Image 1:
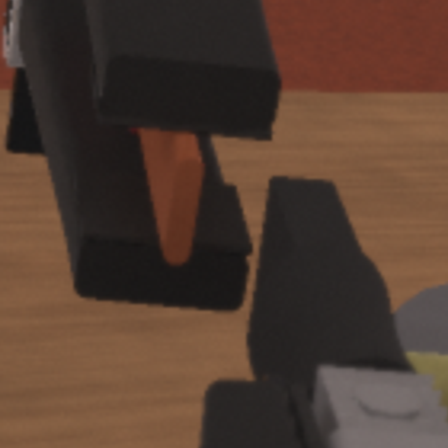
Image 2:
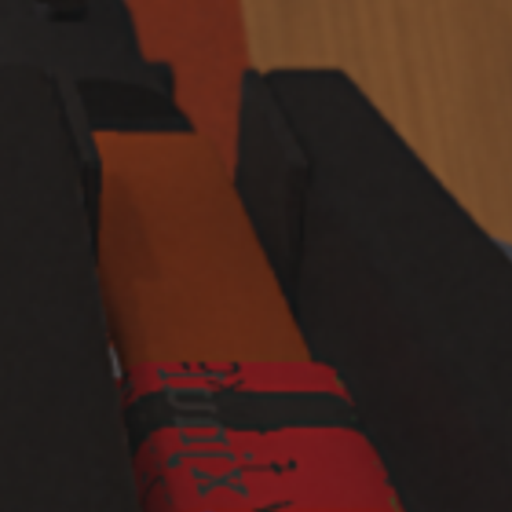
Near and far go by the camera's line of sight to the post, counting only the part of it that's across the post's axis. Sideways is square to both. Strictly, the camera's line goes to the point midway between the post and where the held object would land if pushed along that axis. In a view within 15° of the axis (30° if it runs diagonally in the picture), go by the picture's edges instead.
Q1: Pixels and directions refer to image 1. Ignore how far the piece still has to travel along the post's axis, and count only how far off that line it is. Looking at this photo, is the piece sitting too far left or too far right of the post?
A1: It's sitting too far right.
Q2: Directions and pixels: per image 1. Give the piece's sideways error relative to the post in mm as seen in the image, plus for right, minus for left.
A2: +10.7 mm
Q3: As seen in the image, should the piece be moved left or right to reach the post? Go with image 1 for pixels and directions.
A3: Left
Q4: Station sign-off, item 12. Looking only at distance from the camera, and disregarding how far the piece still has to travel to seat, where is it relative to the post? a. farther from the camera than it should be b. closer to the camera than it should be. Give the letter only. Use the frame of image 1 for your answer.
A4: a
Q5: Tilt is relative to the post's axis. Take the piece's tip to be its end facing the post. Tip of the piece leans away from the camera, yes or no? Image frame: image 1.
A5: Yes
